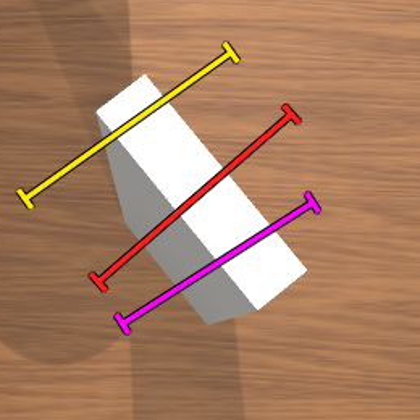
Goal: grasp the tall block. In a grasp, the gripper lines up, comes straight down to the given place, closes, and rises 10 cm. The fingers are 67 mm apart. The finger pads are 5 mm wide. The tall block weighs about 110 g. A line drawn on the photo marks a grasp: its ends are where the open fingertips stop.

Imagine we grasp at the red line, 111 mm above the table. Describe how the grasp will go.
It's held firmly, and lifts cleanly.
